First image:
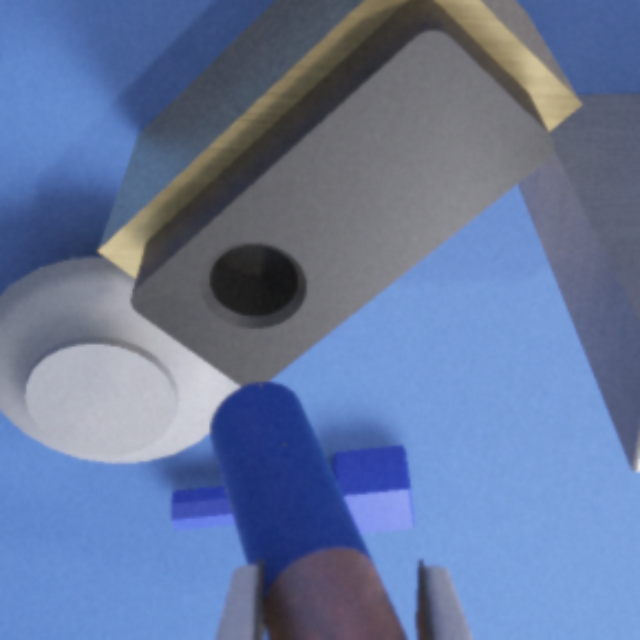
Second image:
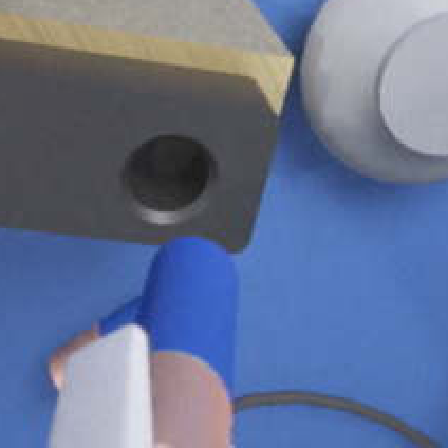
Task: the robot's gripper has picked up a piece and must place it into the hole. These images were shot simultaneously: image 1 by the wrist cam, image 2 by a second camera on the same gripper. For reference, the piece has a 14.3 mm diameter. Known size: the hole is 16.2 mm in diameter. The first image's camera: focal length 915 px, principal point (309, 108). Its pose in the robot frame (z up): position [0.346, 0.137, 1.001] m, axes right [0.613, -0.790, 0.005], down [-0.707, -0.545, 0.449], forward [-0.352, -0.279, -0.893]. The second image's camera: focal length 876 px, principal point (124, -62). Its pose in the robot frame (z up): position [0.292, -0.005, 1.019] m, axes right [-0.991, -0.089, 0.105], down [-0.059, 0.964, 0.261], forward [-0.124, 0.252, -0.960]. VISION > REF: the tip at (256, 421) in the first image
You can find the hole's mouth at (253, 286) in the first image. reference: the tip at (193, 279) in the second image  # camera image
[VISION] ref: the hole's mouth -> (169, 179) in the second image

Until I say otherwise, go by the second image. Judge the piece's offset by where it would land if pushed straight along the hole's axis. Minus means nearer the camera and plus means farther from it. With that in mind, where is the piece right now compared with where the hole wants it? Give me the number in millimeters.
-2 mm
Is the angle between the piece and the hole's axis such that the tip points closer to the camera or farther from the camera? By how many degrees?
14 deg farther
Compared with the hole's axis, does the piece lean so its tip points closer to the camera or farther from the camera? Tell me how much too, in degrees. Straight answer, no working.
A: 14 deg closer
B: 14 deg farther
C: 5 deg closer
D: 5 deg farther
B
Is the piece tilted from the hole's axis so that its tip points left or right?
Right
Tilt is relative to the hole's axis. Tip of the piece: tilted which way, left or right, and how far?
12° to the right
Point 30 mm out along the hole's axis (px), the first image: (243, 411)
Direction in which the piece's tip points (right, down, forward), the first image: [-0.28, -0.32, 0.91]
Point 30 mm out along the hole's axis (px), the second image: (198, 277)
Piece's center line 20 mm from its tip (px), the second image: (181, 349)
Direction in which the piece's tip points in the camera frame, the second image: [0.16, -0.09, 0.98]
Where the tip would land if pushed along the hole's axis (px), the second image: (163, 173)
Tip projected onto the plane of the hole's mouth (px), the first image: (264, 285)
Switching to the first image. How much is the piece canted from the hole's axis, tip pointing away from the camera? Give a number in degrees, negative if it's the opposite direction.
+9
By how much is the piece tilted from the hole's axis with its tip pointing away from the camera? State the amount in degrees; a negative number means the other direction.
+9
